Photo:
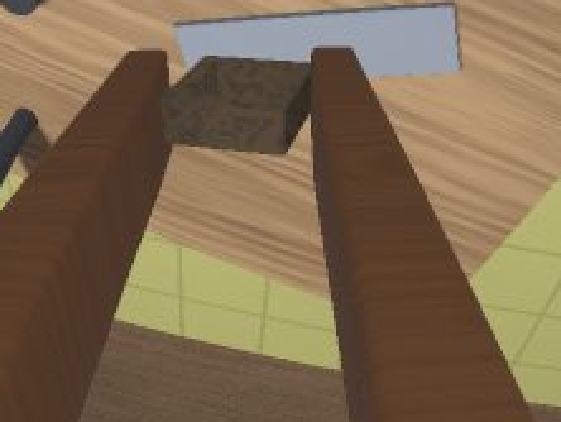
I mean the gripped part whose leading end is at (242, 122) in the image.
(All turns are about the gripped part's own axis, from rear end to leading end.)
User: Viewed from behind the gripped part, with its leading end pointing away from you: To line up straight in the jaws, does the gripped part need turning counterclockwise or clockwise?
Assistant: counterclockwise
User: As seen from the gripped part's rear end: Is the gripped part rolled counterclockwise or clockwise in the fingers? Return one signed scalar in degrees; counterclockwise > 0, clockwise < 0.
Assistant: -15.6
